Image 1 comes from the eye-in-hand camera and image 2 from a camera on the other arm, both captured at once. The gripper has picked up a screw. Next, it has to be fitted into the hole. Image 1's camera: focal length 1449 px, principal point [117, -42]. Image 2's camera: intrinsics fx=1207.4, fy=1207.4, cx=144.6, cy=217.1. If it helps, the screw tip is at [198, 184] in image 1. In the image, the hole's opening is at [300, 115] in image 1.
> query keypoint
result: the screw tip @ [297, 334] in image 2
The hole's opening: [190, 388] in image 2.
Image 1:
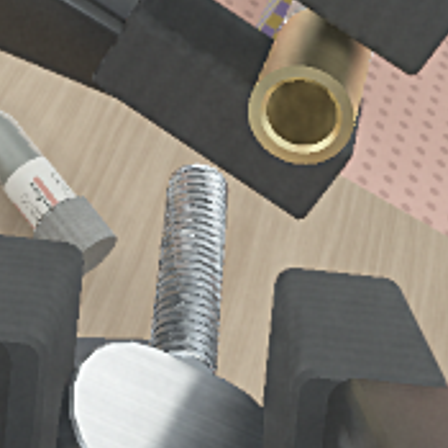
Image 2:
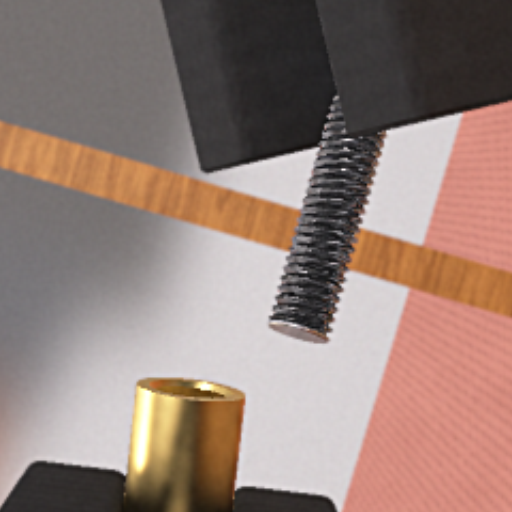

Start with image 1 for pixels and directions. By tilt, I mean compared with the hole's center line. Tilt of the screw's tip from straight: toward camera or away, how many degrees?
Toward, 14°
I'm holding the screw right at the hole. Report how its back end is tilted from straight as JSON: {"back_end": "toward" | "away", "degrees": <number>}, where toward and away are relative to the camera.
{"back_end": "away", "degrees": 14}
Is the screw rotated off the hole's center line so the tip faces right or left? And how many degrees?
Left, 13°
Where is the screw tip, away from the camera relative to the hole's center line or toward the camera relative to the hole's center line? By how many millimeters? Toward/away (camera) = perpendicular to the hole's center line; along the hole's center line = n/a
Away, 8 mm
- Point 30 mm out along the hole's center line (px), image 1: [247, 268]
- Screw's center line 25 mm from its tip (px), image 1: [179, 399]
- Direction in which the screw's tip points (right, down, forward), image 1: [0.11, -0.58, 0.81]
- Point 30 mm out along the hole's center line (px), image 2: [226, 73]
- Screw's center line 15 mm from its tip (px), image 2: [341, 180]
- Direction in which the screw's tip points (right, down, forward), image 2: [-0.30, 0.93, -0.21]
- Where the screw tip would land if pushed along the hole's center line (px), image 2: [288, 410]
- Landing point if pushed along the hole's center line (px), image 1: [212, 154]
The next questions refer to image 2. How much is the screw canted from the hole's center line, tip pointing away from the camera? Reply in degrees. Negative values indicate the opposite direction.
-16
